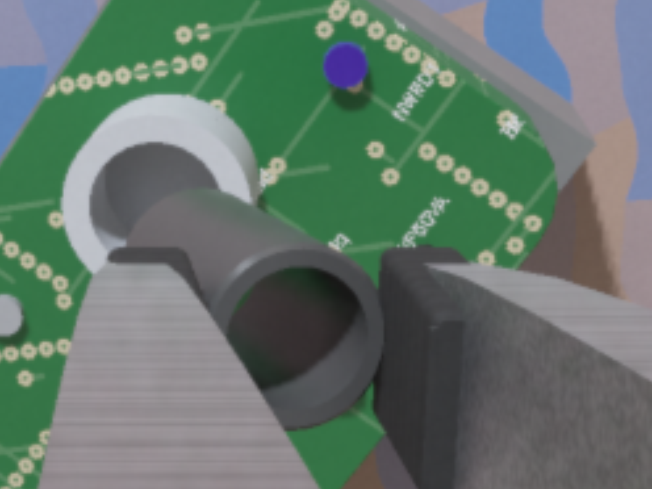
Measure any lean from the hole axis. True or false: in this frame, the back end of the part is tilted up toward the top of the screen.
True

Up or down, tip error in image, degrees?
Down 5°

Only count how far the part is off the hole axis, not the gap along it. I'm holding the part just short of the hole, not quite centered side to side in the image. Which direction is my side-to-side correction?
Leftward.

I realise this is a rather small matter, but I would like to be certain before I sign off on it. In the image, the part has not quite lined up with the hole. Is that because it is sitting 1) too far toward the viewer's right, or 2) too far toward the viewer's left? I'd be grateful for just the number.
1

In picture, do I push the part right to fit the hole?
No

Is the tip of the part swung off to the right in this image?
No.

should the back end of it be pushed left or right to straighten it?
left

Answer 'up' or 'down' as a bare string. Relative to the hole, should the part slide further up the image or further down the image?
down
